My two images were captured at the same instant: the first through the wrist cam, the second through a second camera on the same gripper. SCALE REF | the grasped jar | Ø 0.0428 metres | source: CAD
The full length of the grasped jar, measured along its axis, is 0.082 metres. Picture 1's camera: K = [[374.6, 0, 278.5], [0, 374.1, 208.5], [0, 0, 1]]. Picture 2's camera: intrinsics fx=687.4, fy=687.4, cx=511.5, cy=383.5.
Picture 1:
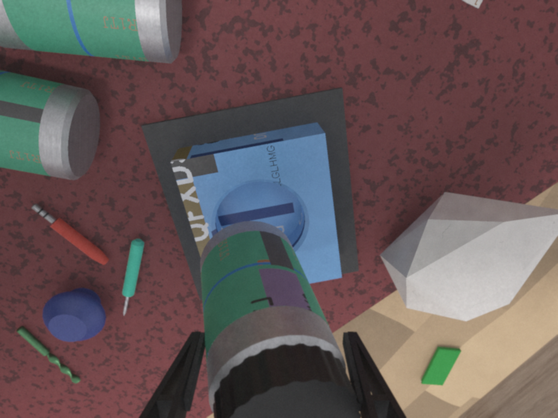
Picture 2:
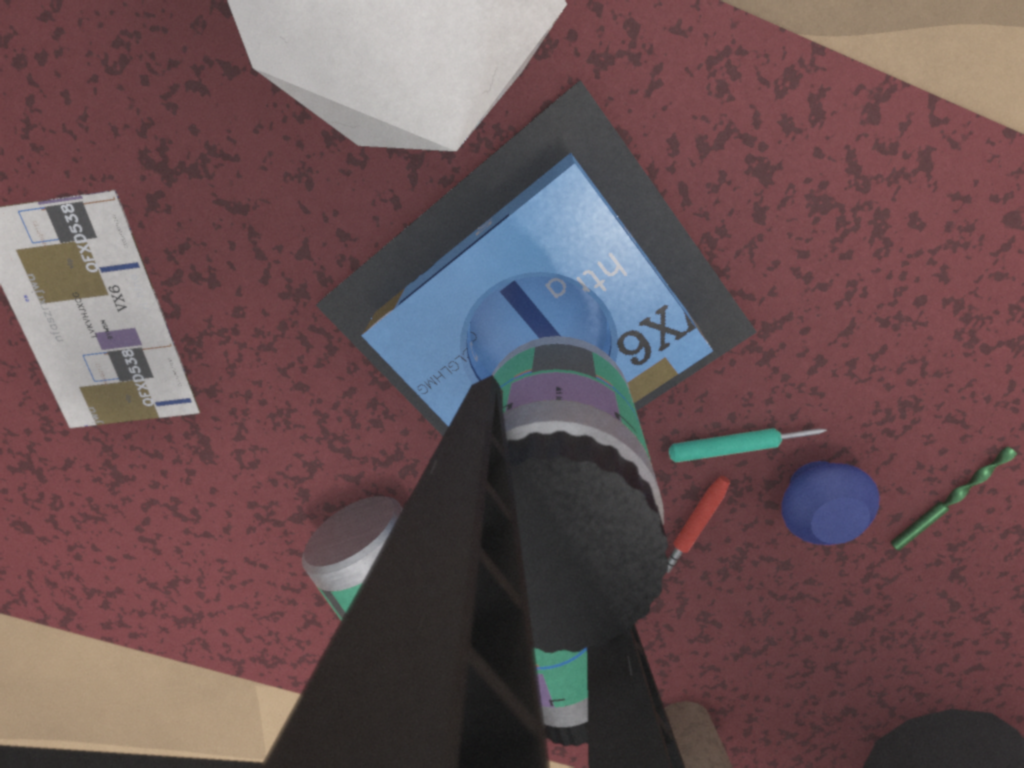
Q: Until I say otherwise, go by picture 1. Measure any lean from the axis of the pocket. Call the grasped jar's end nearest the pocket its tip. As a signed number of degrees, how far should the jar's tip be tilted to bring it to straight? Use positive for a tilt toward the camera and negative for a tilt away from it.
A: -1.8°
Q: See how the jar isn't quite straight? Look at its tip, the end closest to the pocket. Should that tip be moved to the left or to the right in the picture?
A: Right
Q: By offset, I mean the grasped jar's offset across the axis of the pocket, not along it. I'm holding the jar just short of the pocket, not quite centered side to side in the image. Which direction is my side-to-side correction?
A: Rightward.
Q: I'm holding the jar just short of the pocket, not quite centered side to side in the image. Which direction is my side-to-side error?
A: Leftward.
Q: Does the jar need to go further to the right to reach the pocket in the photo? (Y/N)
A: Y
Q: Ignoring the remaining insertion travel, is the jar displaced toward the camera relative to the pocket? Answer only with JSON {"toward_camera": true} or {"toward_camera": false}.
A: {"toward_camera": false}
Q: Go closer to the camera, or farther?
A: Closer.
